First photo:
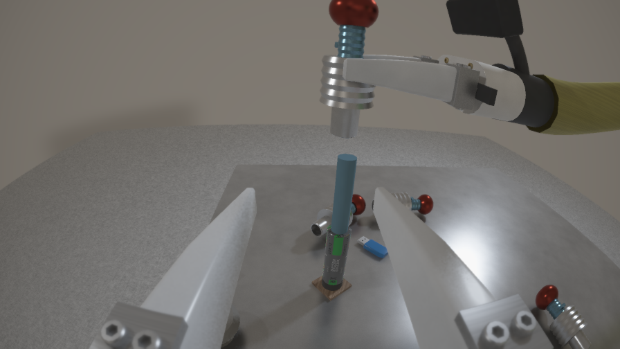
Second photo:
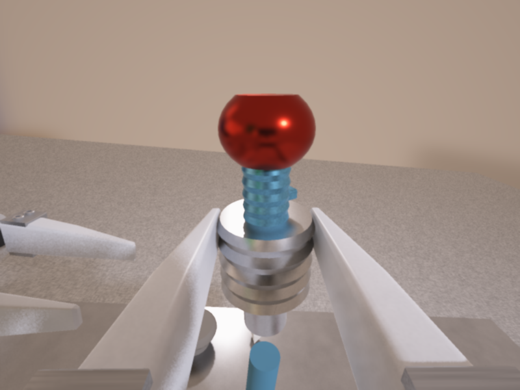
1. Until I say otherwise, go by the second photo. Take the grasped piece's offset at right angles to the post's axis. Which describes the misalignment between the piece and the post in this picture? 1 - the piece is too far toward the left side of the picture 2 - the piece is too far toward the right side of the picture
1

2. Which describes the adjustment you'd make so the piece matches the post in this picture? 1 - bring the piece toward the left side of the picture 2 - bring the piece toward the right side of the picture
2

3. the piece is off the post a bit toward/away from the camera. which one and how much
away, 4.7 mm

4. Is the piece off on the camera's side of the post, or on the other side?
the other side

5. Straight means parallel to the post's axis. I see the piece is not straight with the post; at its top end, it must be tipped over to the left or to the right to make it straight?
It must be tipped to the right.

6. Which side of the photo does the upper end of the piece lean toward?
The left.

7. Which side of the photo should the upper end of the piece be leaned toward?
The right.
